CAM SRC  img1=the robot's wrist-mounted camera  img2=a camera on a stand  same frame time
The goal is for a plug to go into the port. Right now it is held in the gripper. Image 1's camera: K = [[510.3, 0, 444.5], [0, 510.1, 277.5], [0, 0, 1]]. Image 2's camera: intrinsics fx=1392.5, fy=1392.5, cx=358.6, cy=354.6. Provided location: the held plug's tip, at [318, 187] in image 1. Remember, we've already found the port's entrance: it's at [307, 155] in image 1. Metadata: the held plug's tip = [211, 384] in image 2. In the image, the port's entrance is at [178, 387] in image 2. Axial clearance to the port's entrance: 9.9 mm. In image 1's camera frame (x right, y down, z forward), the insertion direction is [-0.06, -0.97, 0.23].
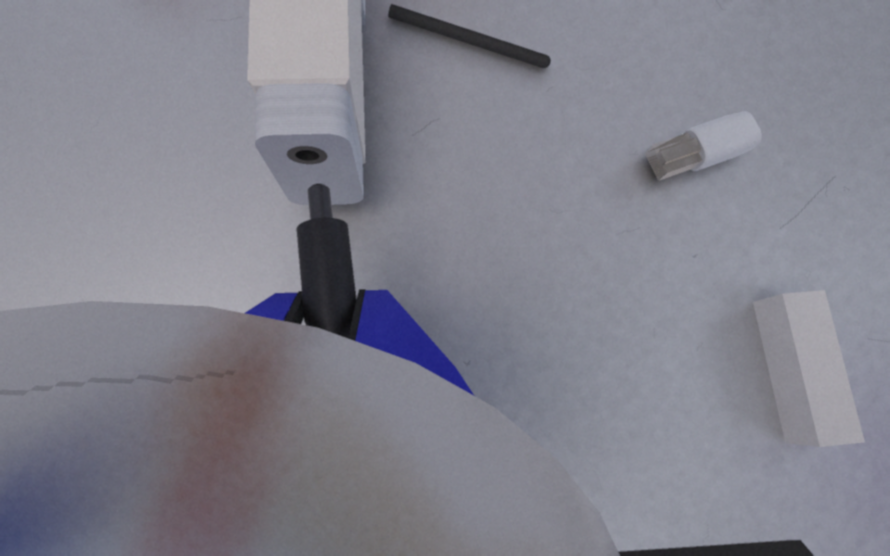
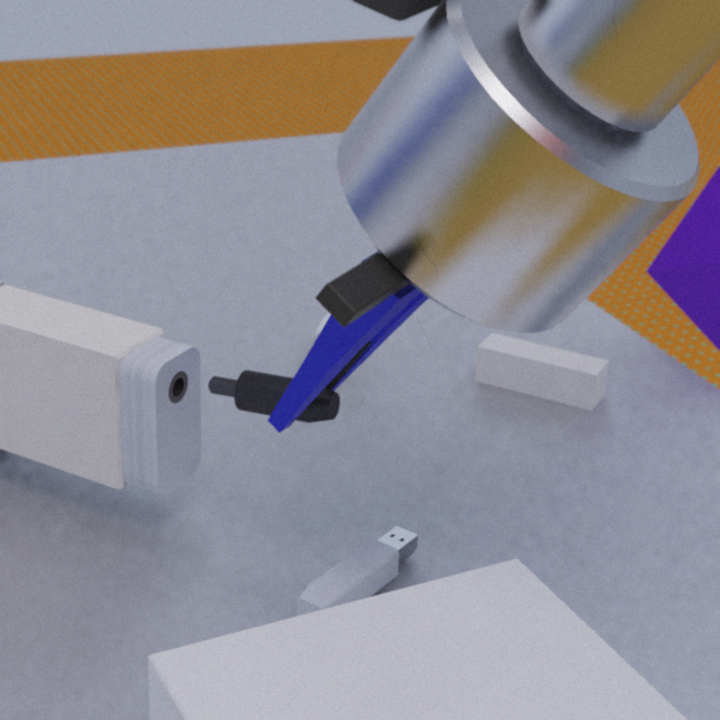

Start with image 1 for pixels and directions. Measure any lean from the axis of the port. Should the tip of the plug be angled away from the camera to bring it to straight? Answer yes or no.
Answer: no
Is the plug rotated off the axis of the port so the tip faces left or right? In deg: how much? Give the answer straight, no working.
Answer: 5 degrees left
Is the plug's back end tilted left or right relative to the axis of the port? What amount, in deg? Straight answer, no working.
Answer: 5 degrees right
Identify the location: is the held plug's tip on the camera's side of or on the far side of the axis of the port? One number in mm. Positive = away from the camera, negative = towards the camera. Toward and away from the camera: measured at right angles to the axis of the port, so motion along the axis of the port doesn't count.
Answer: -2.9
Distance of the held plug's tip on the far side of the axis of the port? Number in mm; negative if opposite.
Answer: -2.9
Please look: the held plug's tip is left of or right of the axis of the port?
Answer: right
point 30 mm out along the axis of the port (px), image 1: [307, 268]
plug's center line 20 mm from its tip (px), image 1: [326, 262]
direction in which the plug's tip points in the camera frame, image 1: [-0.16, -0.95, 0.27]
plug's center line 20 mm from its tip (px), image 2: [270, 394]
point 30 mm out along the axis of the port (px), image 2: [262, 412]
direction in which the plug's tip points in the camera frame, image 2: [-0.92, -0.15, 0.37]
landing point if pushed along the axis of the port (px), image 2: [184, 376]
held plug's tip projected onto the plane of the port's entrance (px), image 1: [318, 150]
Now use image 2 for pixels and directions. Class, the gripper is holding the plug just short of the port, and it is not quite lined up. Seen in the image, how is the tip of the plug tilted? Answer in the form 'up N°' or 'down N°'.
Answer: down 6°
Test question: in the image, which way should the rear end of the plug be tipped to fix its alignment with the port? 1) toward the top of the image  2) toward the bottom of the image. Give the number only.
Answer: 2
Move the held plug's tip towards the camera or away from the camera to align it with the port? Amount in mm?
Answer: 1.4 mm towards
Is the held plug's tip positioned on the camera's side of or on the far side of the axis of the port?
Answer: far side
